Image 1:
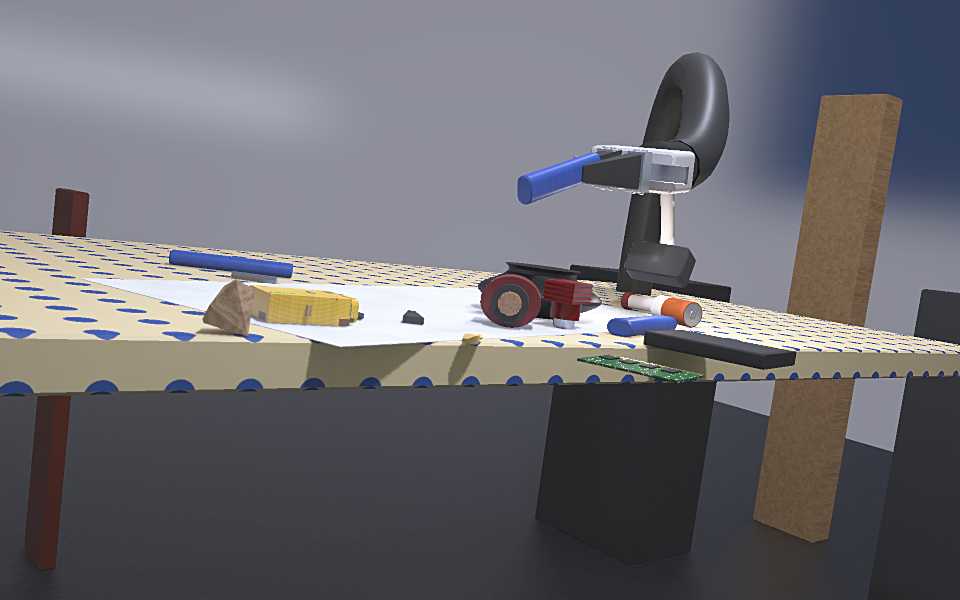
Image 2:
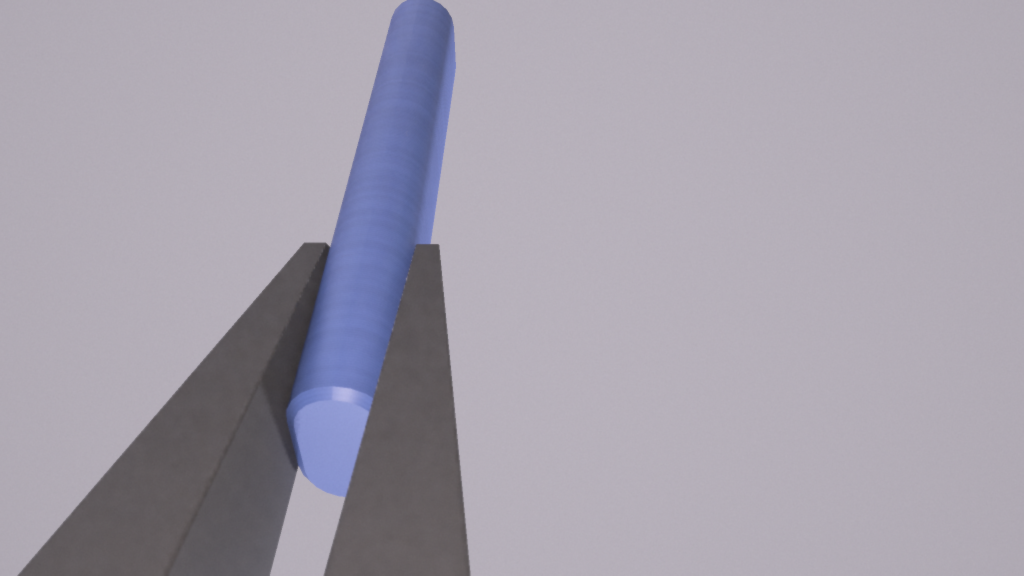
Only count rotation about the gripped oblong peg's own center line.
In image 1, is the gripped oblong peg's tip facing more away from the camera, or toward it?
toward
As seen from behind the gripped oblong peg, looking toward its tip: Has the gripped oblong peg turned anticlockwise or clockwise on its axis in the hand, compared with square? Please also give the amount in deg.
0°
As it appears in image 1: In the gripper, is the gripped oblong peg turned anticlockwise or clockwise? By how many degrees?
0°
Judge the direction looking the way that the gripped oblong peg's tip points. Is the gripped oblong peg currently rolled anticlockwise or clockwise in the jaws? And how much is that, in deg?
0°
